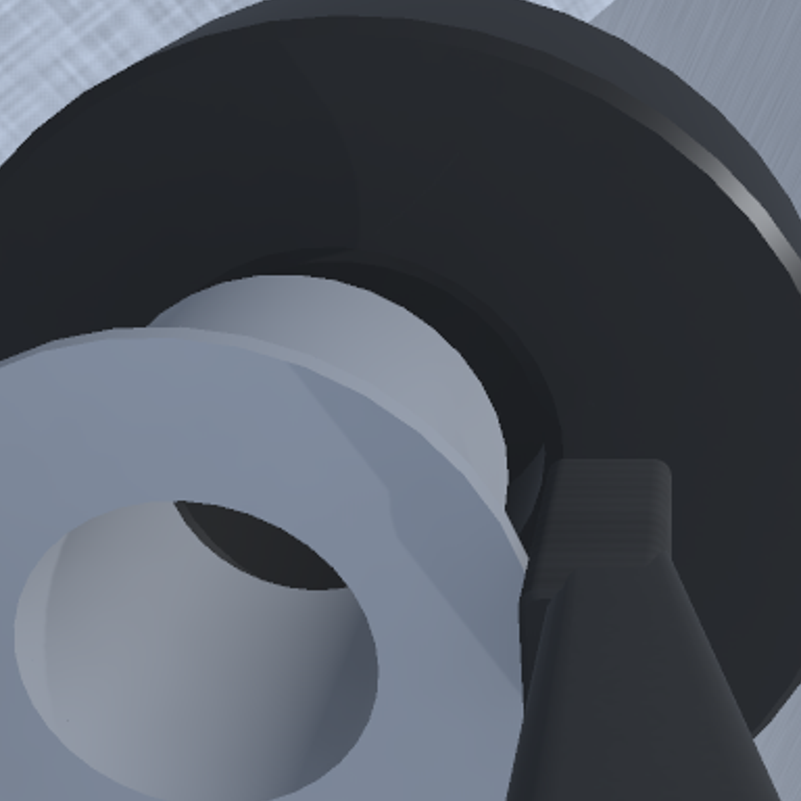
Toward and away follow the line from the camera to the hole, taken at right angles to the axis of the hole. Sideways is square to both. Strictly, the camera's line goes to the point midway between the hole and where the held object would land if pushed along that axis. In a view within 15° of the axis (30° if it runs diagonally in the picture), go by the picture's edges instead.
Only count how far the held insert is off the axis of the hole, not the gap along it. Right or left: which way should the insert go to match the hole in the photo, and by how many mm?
Right, 2.9 mm

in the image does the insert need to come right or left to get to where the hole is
right

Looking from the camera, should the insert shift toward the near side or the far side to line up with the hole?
Far side

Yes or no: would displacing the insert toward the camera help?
No
